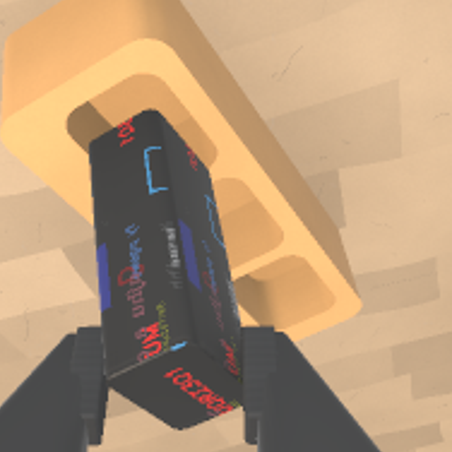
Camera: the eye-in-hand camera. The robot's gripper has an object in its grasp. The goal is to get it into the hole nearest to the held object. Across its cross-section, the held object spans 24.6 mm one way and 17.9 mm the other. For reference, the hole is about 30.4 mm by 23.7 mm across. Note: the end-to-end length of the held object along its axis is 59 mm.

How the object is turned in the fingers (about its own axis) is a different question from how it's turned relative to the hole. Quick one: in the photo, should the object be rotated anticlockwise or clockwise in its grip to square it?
It should be rotated clockwise in its grip.

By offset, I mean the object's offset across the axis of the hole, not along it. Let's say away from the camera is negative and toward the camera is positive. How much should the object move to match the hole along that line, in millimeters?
+4.8 mm

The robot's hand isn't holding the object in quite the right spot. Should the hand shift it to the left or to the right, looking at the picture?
It should shift it to the left.

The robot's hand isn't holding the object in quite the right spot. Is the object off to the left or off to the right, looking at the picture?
It's off to the right.
